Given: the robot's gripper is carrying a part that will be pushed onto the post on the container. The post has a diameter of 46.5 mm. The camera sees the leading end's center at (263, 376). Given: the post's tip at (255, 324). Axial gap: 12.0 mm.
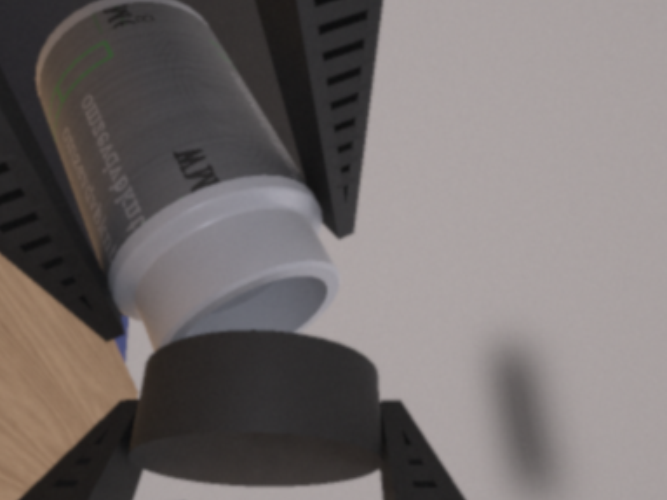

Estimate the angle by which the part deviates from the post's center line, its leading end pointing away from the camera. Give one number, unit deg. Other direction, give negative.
5

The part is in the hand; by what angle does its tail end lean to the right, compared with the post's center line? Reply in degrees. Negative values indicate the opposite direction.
-27

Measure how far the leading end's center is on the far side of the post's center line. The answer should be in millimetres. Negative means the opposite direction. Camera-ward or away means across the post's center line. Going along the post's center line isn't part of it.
-0.5

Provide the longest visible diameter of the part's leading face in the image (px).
232 px

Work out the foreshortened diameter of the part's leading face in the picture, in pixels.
80 px

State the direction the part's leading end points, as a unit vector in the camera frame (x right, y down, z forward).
[0.00, -0.83, 0.56]

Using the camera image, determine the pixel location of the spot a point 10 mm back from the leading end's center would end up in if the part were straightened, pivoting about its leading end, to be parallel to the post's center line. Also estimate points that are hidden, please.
(282, 417)

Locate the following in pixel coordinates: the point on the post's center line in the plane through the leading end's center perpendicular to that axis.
(277, 369)

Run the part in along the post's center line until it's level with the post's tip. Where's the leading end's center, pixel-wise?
(242, 330)

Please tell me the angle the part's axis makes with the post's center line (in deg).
28°
